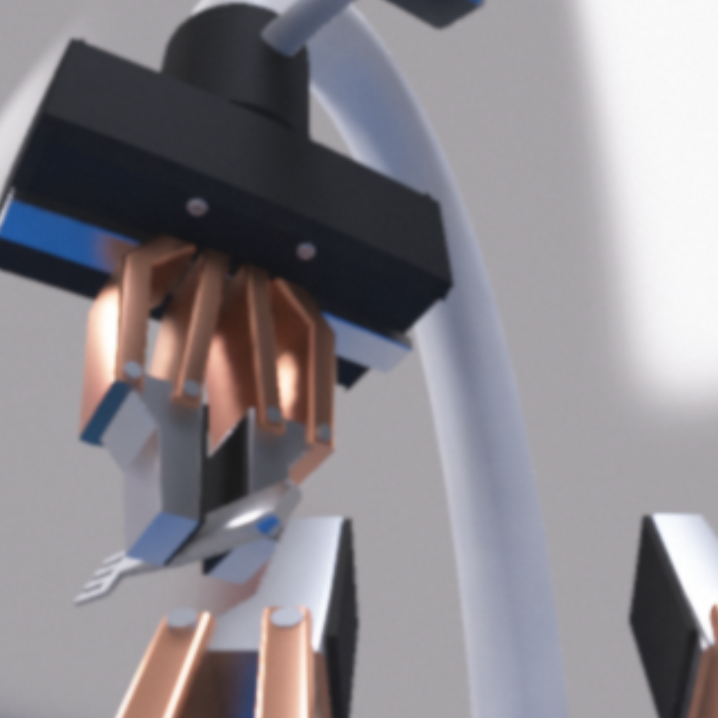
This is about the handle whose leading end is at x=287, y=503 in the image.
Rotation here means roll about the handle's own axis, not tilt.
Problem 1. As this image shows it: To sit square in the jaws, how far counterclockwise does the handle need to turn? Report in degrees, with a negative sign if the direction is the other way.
28

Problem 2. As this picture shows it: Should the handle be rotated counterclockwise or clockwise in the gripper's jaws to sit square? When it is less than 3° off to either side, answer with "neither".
Counterclockwise

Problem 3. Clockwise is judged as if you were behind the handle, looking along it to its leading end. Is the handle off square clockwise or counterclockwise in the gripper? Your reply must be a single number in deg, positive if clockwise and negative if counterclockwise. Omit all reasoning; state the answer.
-28

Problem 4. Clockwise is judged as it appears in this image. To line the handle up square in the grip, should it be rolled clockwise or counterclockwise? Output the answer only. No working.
Counterclockwise
